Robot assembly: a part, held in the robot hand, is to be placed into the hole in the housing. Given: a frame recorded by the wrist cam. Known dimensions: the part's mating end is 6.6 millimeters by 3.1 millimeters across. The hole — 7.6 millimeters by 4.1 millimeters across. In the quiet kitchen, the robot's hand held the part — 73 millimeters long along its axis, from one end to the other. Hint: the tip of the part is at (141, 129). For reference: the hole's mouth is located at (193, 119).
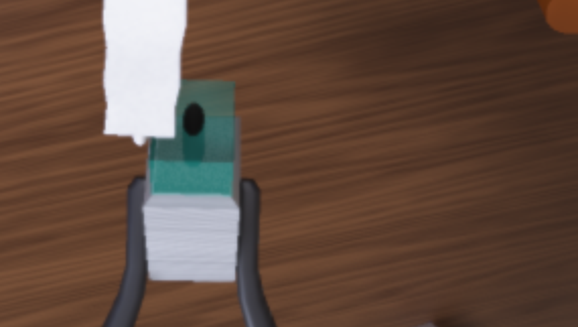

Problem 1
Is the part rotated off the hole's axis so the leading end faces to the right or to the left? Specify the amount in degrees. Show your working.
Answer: Leading end at (141, 129)
30 mm back along its center line: (146, 16)
If it were straight, that would be at (131, 9)
The difference has a component of 14.5 px to the right
At about 6.85 px/mm, that's 14.5 / 6.85 = 2.1 mm
Its rear end leans asin(2.1 / 30) = 4° that way, so its leading end points to the left
So: 4 degrees left
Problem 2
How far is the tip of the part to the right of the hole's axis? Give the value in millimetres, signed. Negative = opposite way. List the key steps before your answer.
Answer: Leading end at (141, 129), hole at (193, 119)
Gap along the axis ≈ 4.7 mm
Pushed straight in, it lands at (142, 144)
Its miss has a component of 52.3 px to the left
Scale that way ≈ 5.62 px/mm
Offset = 52.3 / 5.62 = 9.3 mm
So: -9.3
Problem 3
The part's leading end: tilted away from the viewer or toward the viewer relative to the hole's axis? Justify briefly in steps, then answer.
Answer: If it were straight, the part would be seen about 36° from end-on
It's seen about 33° from end-on
Its rear end leans 36 - 33 = 3° toward the viewer, so its leading end points away from the viewer
So: Away
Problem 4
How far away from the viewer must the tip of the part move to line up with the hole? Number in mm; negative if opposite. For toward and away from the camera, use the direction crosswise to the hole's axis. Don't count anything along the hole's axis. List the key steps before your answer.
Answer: Leading end at (141, 129), hole at (193, 119)
Gap along the axis ≈ 4.7 mm
Pushed straight in, it lands at (142, 144)
Its miss has a component of 23.1 px toward the viewer
Scale that way ≈ 4.58 px/mm
Offset = 23.1 / 4.58 = 5.0 mm
So: 5.0
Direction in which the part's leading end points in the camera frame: [-0.11, 0.63, 0.77]
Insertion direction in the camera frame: [-0.03, 0.67, 0.74]
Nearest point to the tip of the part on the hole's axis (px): (193, 103)
